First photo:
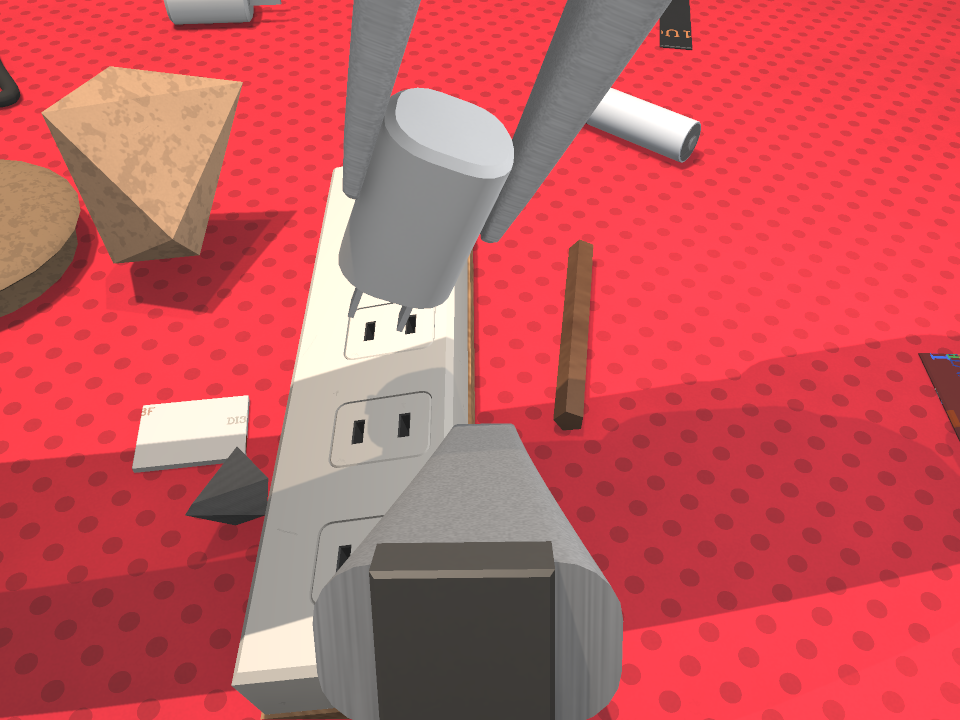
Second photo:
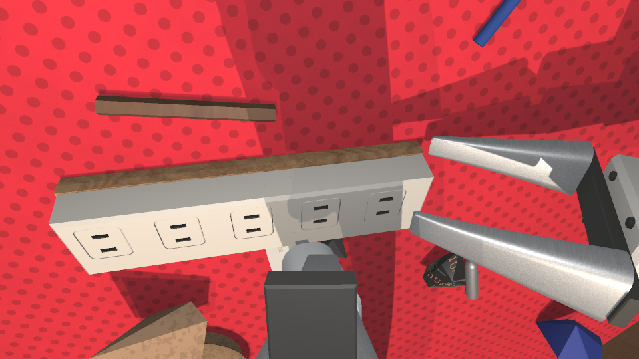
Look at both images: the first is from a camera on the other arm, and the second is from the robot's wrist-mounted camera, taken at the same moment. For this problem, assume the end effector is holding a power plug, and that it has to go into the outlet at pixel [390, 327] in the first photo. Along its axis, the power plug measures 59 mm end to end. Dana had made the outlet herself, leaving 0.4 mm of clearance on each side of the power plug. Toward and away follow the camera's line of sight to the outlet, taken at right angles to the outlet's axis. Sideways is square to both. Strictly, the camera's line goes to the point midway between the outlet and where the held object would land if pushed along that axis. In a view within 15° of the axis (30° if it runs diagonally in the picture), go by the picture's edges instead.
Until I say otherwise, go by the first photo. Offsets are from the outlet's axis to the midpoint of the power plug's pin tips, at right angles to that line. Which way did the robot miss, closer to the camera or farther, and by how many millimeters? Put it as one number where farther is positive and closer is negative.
-23.4 mm
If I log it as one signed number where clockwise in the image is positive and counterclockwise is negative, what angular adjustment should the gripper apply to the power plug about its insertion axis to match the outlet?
-3°
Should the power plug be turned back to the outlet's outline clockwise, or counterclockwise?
counterclockwise
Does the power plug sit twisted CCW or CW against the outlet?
It sits twisted 3° CW.
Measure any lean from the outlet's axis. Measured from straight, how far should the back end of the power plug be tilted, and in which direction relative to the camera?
14°, away from the camera
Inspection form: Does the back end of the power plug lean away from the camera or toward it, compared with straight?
The back end leans 14° toward the camera.
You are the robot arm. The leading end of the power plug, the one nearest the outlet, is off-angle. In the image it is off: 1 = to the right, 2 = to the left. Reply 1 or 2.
2
